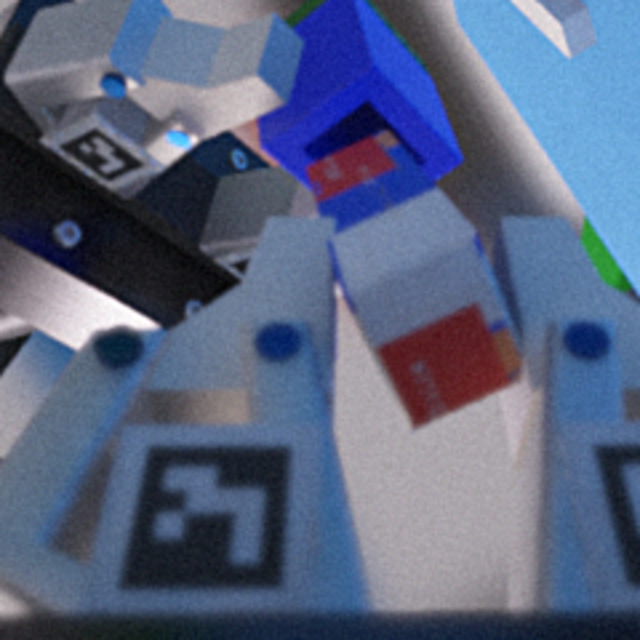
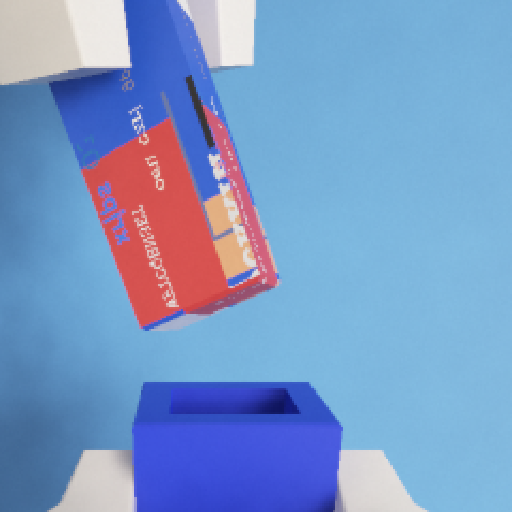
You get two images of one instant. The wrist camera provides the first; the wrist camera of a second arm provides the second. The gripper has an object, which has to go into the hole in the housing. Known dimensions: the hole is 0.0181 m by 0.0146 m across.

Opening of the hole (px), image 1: (365, 155)
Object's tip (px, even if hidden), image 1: (367, 196)
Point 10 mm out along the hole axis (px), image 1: (374, 193)
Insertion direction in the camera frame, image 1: [-0.15, -0.70, 0.70]
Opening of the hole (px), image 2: (231, 400)
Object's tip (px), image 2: (214, 308)
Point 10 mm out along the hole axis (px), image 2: (233, 331)
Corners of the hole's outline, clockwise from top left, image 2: (171, 387), (285, 387), (301, 414), (169, 414)
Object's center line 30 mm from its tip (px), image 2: (136, 90)
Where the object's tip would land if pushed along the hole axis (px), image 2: (212, 400)
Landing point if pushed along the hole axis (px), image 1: (355, 146)

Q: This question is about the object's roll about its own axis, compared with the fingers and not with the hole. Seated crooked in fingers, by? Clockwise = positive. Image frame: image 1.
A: -23.4°

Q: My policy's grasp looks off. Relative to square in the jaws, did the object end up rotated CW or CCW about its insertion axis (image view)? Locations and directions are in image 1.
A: CCW

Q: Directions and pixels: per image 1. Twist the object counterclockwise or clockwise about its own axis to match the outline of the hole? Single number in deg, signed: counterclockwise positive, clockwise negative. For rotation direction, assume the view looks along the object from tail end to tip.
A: 17.5

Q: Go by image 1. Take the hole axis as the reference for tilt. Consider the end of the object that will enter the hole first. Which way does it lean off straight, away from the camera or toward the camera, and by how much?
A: Away from the camera, 25.4°

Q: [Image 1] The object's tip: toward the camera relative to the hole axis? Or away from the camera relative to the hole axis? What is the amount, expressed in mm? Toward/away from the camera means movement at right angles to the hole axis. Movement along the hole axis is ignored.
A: Toward, 2.5 mm

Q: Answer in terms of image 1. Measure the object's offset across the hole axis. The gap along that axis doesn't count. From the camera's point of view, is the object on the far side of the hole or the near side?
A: The near side

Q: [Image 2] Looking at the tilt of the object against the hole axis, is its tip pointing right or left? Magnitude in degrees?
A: Right, 21.5°

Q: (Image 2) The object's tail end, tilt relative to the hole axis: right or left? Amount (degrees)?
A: Left, 21.5°
